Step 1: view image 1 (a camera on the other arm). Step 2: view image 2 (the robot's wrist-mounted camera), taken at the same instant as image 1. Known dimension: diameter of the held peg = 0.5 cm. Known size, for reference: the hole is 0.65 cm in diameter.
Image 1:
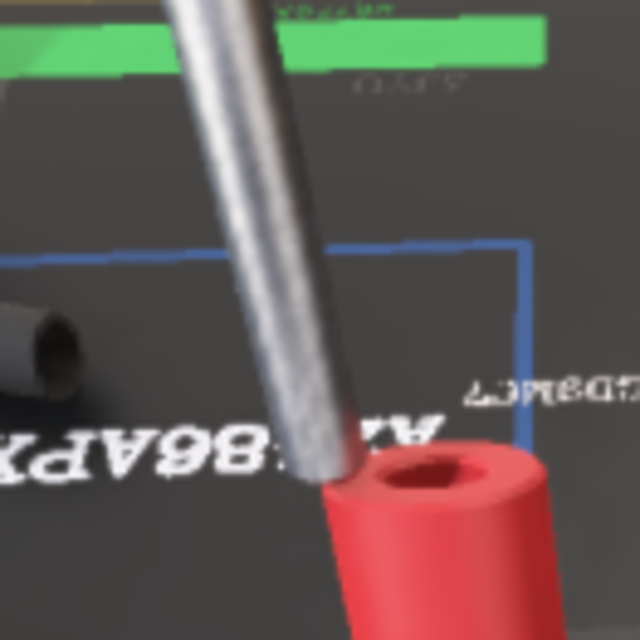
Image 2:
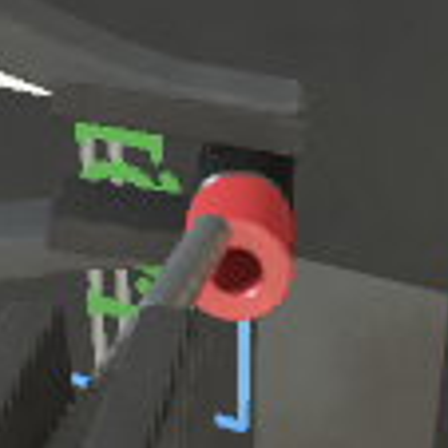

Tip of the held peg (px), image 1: (329,474)
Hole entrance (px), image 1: (434,471)
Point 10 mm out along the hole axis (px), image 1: (407,303)
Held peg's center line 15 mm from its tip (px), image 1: (268,219)
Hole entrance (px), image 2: (235,272)
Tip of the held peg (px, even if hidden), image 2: (213,229)
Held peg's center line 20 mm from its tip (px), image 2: (165,307)
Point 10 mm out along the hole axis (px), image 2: (230,311)
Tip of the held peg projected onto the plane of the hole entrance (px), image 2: (214,227)
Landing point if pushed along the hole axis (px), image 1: (331,487)
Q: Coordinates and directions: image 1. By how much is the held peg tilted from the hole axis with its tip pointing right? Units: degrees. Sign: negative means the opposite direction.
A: +1.5
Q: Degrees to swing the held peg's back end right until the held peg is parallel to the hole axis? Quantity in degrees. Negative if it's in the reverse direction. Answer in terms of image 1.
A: +1.5
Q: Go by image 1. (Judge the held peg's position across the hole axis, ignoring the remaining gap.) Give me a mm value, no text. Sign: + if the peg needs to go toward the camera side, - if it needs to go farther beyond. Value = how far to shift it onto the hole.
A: -1.3
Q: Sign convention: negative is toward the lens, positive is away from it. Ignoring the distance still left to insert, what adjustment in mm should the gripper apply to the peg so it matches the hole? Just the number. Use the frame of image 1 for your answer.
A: 1.3
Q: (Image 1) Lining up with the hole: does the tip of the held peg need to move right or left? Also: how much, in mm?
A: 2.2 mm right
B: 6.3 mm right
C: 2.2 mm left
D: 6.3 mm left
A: B
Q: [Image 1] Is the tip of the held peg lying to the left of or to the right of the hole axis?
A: Left
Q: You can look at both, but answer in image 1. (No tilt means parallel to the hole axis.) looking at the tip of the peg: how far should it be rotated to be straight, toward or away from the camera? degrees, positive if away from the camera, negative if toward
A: -10.8°
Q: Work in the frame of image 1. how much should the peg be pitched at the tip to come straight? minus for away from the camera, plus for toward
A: +10.8°
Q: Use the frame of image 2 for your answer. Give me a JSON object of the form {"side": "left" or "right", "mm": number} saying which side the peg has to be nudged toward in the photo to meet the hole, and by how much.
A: {"side": "right", "mm": 3.2}
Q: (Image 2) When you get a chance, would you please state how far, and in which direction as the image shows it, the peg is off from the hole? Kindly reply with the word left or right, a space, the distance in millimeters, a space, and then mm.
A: left 3.2 mm
